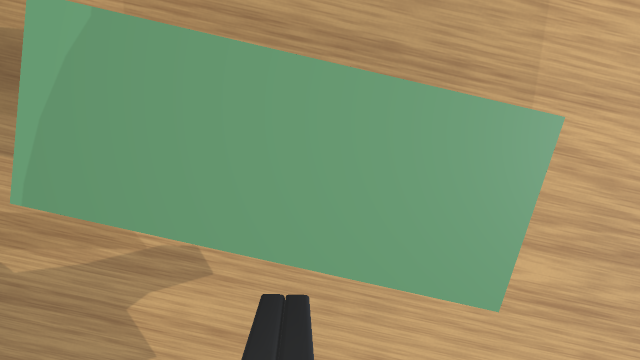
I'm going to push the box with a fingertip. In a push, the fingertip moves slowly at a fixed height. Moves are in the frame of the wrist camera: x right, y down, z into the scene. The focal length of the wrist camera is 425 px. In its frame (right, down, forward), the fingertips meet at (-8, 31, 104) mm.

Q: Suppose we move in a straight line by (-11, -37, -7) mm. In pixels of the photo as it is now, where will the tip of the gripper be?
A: (233, 152)

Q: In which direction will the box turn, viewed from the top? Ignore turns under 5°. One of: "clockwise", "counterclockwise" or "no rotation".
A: clockwise
